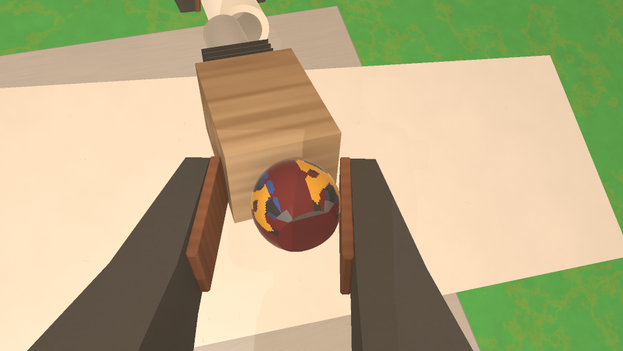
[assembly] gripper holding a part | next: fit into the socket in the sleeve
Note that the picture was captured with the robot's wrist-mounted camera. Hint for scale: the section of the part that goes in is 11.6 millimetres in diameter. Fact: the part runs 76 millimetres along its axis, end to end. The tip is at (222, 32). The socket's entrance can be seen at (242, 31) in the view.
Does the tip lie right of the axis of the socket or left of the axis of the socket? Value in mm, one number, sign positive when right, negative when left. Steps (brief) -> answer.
Tip at (222, 32), socket at (242, 31)
Gap along the axis ≈ 0.2 mm
Pushed straight in, it lands at (222, 31)
Its miss has a component of 18.5 px left
Scale that way ≈ 3.37 px/mm
Offset = 18.5 / 3.37 = 5.5 mm
Answer: -5.5
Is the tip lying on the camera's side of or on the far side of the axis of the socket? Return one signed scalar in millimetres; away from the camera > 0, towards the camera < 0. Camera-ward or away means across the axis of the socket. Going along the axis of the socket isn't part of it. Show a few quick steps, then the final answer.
Tip at (222, 32), socket at (242, 31)
Gap along the axis ≈ 0.2 mm
Pushed straight in, it lands at (222, 31)
Its miss has a component of 7.8 px towards the camera
Scale that way ≈ 3.12 px/mm
Offset = 7.8 / 3.12 = 2.5 mm
Answer: -2.5
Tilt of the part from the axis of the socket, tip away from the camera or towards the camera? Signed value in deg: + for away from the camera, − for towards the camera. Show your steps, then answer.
If it were straight, the part would be seen about 29° from end-on
It's seen about 30° from end-on
Its back end leans 30 - 29 = 1° away from the camera, so its tip points towards the camera
Answer: -1
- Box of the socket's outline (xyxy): [222, 12, 262, 49]
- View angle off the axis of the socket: 30°
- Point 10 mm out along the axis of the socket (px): (250, 48)
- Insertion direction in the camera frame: [-0.33, -0.68, 0.65]
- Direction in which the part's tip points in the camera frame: [-0.33, -0.69, 0.64]
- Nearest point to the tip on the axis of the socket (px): (242, 31)
